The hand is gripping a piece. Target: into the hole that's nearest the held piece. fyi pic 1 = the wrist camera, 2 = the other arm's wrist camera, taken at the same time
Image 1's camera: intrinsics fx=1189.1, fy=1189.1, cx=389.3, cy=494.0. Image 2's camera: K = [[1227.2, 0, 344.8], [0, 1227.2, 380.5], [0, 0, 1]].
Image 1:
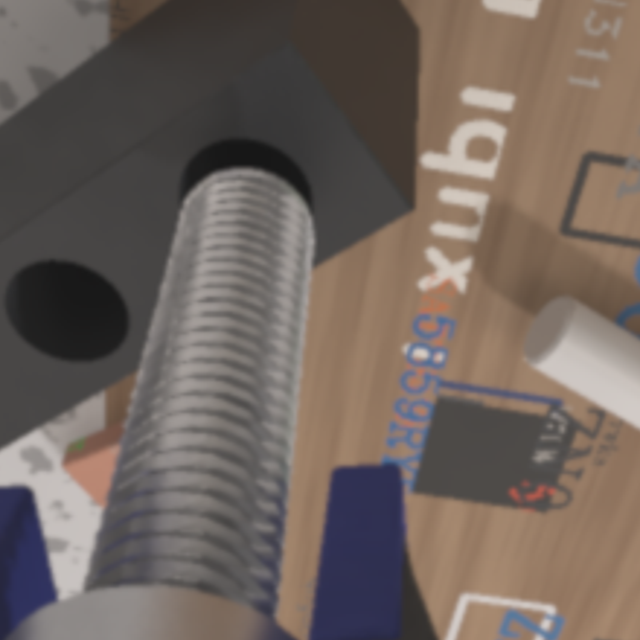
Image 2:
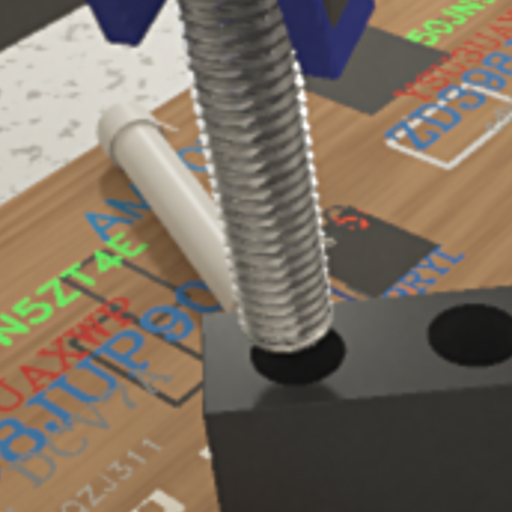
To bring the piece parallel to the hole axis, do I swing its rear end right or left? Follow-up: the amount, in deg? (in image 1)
Left, 1°
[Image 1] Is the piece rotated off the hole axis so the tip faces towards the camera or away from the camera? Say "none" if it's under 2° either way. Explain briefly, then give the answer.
If it were straight, the piece would be seen about 32° from end-on
It's seen about 29° from end-on
Its rear end leans 32 - 29 = 3° towards the camera, so its tip points away from the camera
Answer: Away
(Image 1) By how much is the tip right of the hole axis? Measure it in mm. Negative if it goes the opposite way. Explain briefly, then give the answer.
Tip at (248, 226), hole at (246, 200)
Gap along the axis ≈ 8.8 mm
Pushed straight in, it lands at (254, 196)
Its miss has a component of 7.7 px right
Scale that way ≈ 6.57 px/mm
Offset = 7.7 / 6.57 = 1.2 mm
Answer: 1.2
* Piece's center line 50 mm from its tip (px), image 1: (211, 434)
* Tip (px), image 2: (287, 321)
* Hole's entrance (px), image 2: (298, 351)
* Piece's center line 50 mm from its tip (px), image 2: (252, 119)
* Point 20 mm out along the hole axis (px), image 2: (291, 280)
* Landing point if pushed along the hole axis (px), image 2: (290, 351)
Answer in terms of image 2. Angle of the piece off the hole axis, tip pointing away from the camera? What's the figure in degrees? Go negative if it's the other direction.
1
